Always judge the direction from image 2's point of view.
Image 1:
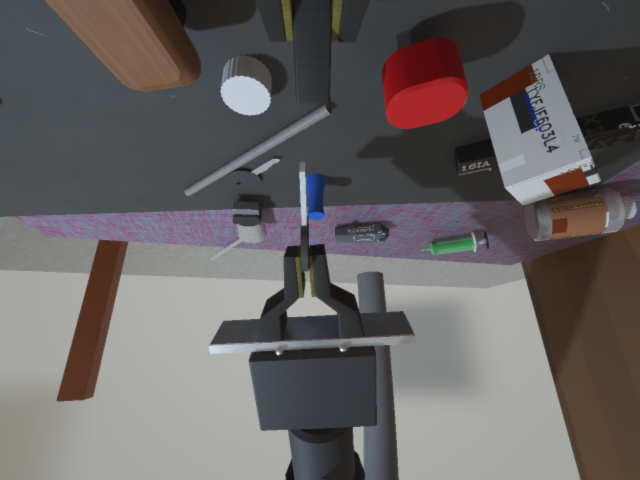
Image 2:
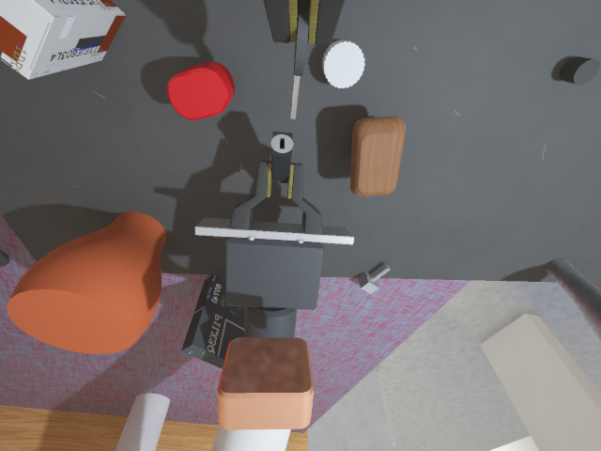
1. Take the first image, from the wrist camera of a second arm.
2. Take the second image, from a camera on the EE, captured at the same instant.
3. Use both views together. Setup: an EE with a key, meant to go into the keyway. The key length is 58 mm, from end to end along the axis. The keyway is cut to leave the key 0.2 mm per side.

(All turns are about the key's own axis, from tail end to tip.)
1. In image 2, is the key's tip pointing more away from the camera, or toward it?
away
